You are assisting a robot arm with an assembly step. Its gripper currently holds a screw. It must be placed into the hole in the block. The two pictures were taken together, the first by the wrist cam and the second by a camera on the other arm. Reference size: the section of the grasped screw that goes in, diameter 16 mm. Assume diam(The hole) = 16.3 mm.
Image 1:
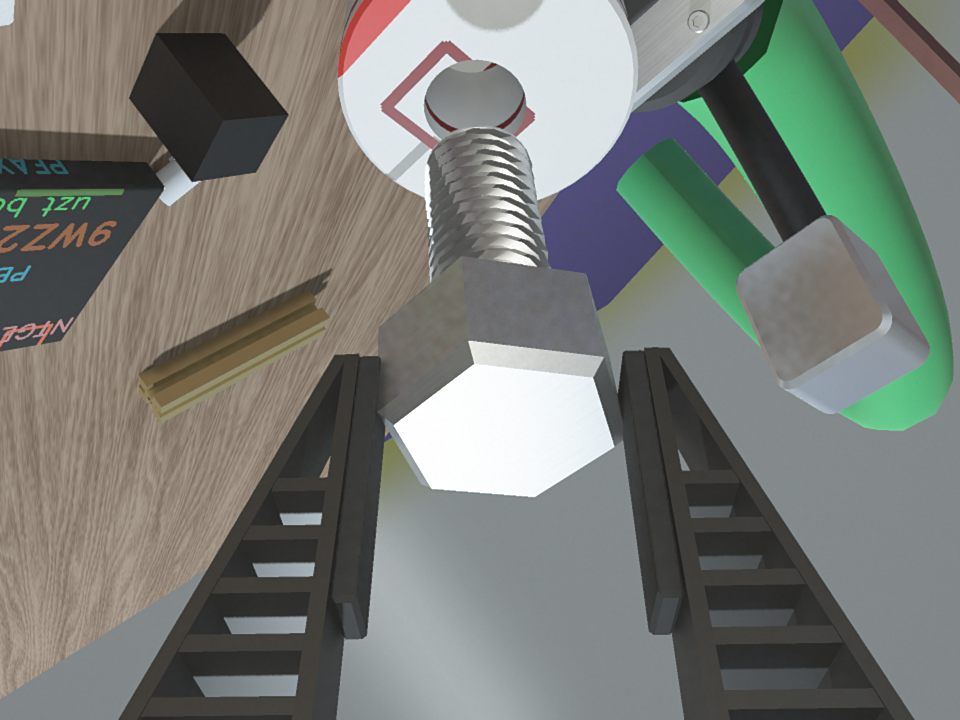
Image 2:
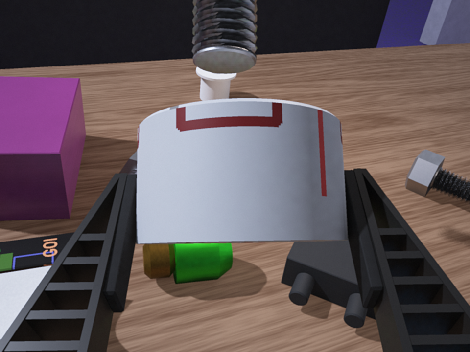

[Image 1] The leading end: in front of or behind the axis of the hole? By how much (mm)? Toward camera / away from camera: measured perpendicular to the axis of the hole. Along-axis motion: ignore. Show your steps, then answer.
Image 1: leading end at [478, 168], hole at [475, 106]
Image 2: leading end at [224, 63], hole at [225, 129]
Let g be the gap along the axis, d the offset away from image 1's camera, and s the offset to the right in image 1
s ≈ 0.0 mm
In image 1 it looks 8.8 mm out along the axis: 0.53 g + 0.85 d = 8.8
In image 2 it looks 16.0 mm out along the axis: 0.97 g + 0.18 d + 0.19 s = 16.0
Solving: g = 16.5 mm, d = 0.1 mm
=> behind, 0.1 mm
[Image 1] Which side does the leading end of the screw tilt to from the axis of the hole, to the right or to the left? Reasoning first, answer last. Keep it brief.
Leading end at [478, 168]
30 mm back along its center line: [493, 311]
If it were straight, that would be at [484, 311]
The difference has a component of 8.9 px to the right
At about 8.03 px/mm, that's 8.9 / 8.03 = 1.1 mm
Its tail end leans asin(1.1 / 30) = 2° that way, so its leading end points to the left
=> left
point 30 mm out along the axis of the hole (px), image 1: [480, 227]
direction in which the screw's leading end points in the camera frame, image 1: [-0.07, -0.73, 0.68]
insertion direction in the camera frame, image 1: [-0.03, -0.74, 0.68]
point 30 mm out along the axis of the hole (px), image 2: [223, 12]
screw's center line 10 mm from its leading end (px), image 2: [224, 24]
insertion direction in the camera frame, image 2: [0.02, 0.99, -0.16]
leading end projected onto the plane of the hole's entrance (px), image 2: [225, 129]
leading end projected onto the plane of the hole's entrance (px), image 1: [475, 106]
